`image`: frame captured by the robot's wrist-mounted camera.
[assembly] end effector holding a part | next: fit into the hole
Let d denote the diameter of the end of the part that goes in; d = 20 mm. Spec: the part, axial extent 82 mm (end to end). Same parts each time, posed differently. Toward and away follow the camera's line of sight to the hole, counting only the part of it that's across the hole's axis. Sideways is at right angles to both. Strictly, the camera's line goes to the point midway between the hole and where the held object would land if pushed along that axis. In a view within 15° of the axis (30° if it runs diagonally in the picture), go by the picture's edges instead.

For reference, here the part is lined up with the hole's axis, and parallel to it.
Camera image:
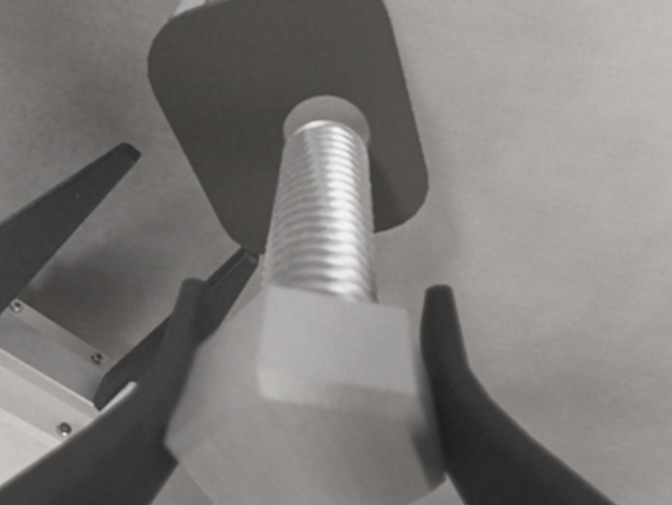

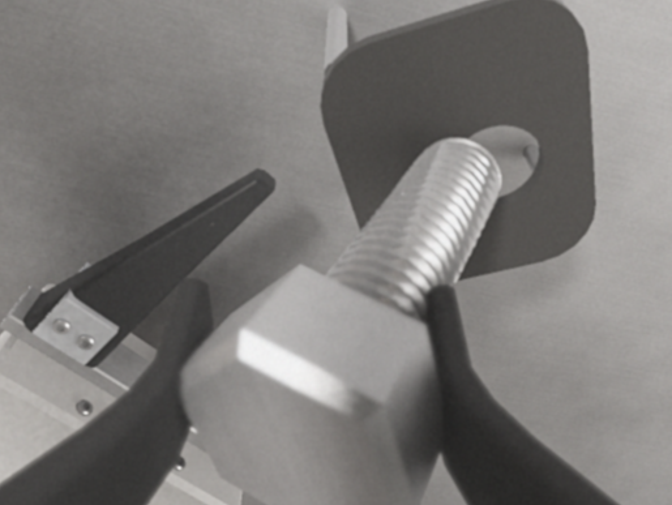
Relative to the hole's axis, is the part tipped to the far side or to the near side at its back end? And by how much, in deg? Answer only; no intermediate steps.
near side, 13 degrees
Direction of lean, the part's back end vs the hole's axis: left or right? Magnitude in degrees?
left, 21 degrees
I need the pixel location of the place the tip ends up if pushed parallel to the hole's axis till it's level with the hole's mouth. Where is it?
(456, 169)
